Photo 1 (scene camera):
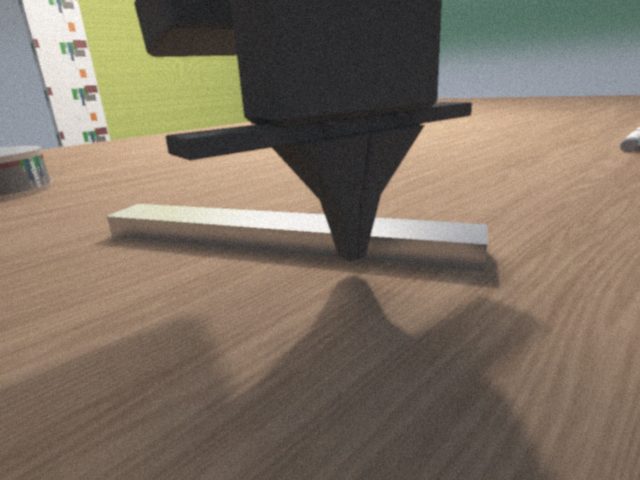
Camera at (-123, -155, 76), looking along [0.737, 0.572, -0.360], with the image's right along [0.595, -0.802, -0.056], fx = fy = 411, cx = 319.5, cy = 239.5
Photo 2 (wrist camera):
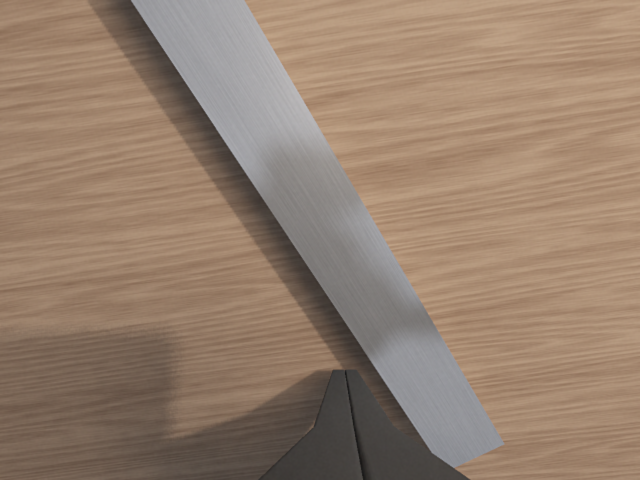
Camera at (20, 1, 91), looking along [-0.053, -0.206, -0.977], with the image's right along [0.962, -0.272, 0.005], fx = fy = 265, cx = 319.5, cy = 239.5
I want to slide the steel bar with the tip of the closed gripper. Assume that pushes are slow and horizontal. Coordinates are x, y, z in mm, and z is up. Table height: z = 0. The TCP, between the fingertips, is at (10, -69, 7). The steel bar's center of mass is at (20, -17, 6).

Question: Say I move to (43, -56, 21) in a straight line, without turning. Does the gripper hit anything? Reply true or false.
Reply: true
